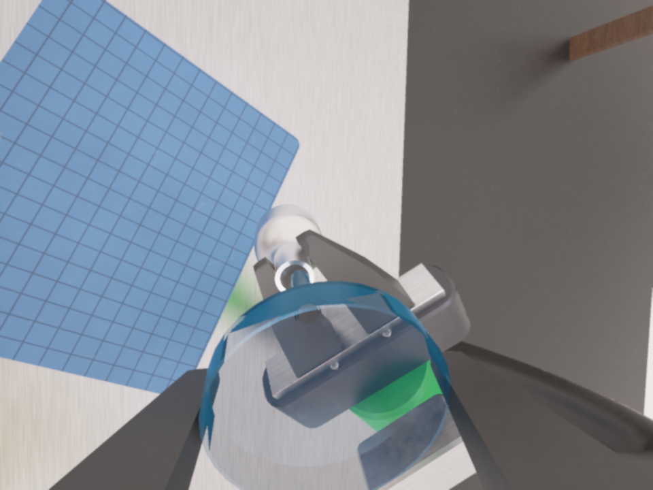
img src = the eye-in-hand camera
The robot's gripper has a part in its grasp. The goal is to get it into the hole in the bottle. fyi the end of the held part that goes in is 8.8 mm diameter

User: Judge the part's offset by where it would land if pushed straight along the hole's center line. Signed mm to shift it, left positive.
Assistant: 2.0 mm
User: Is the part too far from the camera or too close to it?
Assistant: Too close to the camera, by 3.1 mm.
